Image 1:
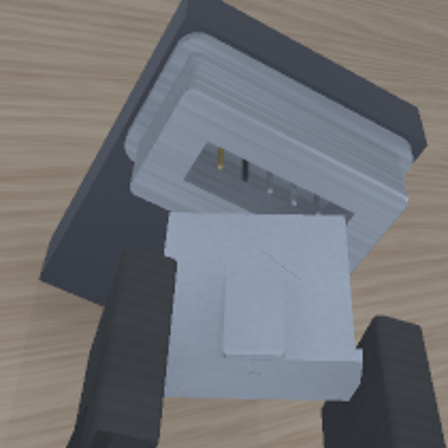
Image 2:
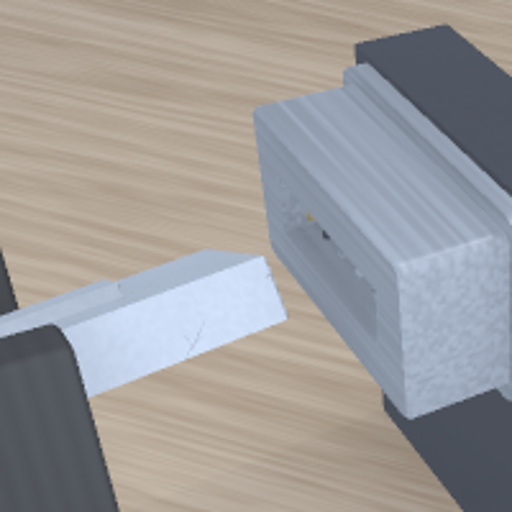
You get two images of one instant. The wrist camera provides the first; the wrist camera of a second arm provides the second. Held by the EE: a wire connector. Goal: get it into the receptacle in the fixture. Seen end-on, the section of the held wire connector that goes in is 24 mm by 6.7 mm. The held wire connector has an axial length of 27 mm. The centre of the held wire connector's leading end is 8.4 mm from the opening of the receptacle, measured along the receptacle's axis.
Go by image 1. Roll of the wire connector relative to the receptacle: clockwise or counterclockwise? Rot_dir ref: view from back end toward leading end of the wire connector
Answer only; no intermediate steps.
Counterclockwise

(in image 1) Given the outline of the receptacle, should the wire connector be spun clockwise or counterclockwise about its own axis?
Clockwise

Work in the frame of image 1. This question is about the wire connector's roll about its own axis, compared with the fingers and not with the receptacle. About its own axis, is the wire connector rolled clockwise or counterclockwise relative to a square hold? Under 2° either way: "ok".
Counterclockwise

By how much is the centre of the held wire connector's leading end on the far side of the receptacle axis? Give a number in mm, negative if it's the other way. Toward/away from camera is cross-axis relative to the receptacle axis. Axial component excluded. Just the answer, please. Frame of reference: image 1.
0

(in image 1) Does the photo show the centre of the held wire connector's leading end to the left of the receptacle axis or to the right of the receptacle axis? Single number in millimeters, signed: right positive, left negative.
-2

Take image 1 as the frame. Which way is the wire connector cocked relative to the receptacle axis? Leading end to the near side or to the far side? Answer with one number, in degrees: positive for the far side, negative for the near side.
-4.2

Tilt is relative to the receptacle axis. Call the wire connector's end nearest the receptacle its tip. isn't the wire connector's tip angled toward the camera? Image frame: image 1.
yes
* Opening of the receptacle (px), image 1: (270, 197)
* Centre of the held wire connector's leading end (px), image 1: (256, 231)
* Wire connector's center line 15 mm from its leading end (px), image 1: (254, 306)
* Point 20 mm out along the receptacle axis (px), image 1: (271, 283)
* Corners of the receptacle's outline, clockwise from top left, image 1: (207, 141), (355, 213), (327, 248), (183, 180)
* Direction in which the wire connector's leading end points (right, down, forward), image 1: [0.02, -0.69, 0.72]
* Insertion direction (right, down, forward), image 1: [0.01, -0.64, 0.77]
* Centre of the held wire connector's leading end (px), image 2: (246, 280)
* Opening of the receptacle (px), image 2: (326, 258)
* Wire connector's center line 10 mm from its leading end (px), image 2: (154, 315)
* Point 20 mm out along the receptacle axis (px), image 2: (139, 313)
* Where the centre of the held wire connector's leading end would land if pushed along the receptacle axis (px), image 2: (321, 258)
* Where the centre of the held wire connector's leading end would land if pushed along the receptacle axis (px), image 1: (257, 197)

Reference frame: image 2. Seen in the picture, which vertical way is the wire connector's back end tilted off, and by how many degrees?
Down, 4.1°

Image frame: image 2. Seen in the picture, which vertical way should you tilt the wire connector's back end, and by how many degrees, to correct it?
Up, 4.1°
